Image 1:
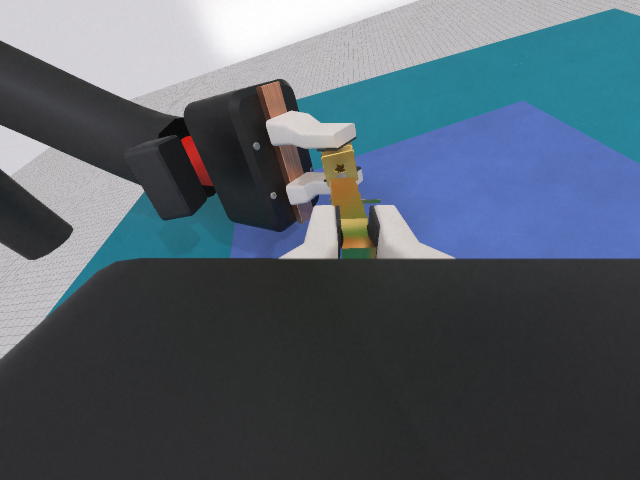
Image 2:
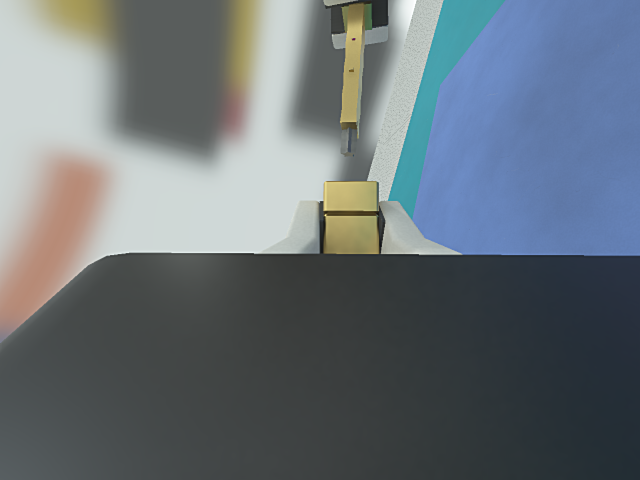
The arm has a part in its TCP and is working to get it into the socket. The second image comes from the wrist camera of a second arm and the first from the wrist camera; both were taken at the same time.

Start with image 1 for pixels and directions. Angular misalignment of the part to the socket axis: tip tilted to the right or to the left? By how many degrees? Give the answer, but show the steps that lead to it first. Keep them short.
Tip at (341, 176)
50 mm back along its center line: (351, 229)
If it were straight, that would be at (347, 222)
The difference has a component of 3.3 px to the right
At about 2.71 px/mm, that's 3.3 / 2.71 = 1.2 mm
Its tail end leans asin(1.2 / 50) = 1° that way, so its tip points to the left
Answer: 1° left
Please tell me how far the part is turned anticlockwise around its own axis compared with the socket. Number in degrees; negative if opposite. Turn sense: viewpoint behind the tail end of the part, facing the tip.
-12
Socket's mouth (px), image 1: (340, 169)
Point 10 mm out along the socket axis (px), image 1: (340, 175)
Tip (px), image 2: (348, 154)
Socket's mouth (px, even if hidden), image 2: (348, 187)
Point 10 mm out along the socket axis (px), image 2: (348, 159)
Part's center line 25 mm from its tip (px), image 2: (352, 86)
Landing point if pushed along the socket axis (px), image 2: (348, 187)
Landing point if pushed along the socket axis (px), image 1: (339, 168)
